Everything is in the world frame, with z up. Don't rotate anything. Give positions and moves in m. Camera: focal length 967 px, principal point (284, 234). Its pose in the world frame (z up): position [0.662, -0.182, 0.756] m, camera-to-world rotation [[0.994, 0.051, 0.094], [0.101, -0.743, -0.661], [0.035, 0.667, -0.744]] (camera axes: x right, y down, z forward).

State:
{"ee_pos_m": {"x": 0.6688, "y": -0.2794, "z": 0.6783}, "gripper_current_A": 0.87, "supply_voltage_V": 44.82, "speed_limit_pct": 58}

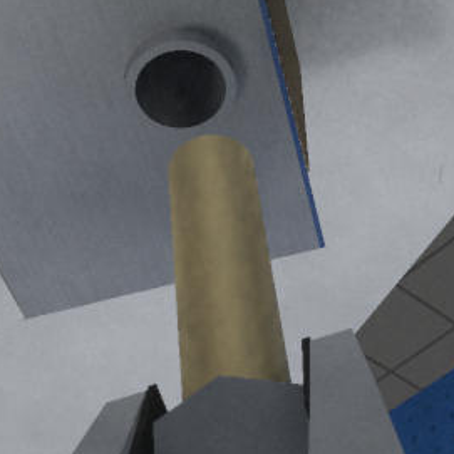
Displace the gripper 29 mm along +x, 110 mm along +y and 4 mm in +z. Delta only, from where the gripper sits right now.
{"x": 0.0290, "y": 0.1100, "z": 0.0040}
